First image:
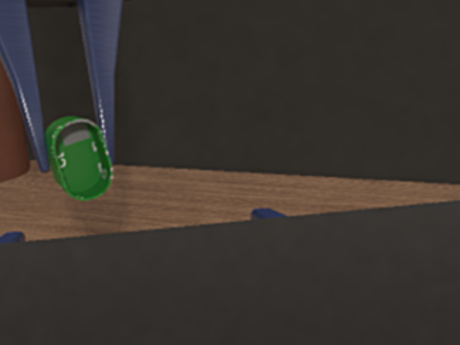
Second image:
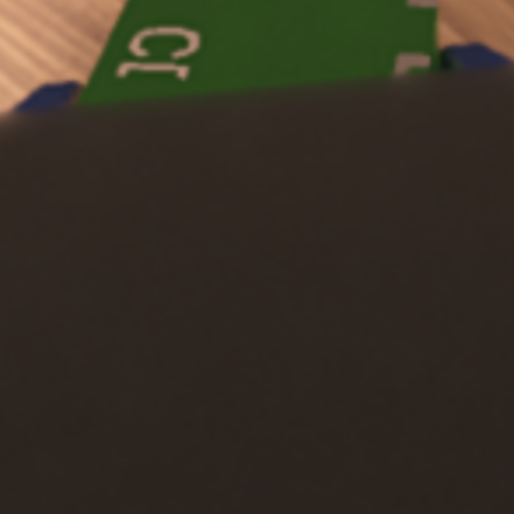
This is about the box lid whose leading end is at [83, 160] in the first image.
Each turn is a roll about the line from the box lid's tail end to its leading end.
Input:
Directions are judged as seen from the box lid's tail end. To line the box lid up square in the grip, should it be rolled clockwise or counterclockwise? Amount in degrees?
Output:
counterclockwise, 13.5°
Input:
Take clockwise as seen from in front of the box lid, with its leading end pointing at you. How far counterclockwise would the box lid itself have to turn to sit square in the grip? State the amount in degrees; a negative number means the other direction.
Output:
-13.5
